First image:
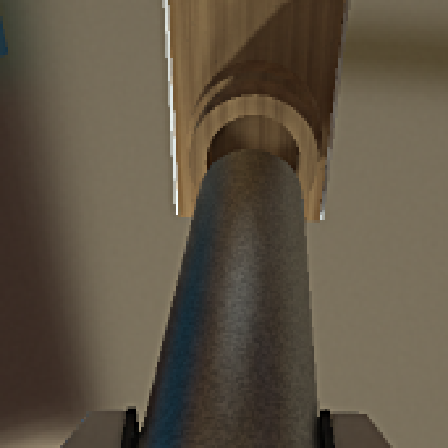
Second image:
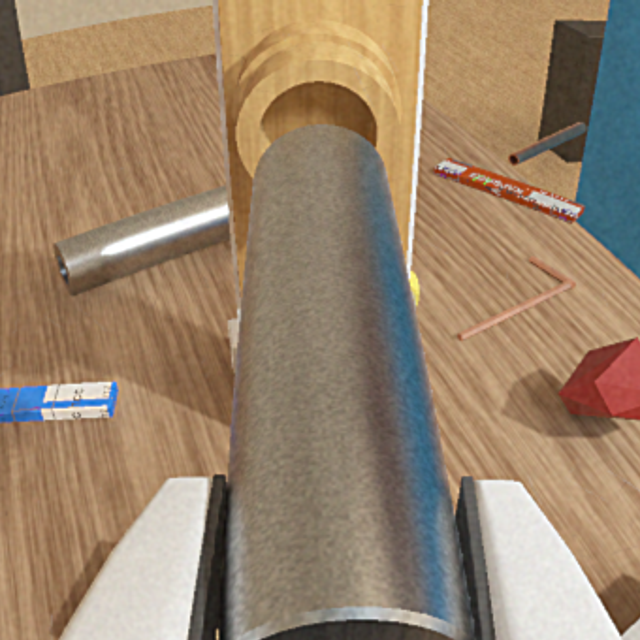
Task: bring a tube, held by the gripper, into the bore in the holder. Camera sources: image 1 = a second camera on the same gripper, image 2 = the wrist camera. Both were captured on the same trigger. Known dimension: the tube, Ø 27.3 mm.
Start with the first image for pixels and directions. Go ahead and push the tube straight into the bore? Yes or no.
Yes. It's lined up and straight, so slide it straight in.
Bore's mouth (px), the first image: (253, 164)
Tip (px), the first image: (250, 202)
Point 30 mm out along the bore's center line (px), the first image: (249, 209)
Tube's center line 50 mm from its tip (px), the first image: (241, 310)
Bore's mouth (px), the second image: (318, 135)
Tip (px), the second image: (320, 185)
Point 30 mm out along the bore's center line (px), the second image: (321, 194)
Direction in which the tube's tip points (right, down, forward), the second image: [-0.05, -0.73, 0.69]
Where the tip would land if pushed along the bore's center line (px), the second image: (318, 136)
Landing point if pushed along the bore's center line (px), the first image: (253, 164)
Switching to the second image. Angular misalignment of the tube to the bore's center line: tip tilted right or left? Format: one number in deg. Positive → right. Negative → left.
-0.2
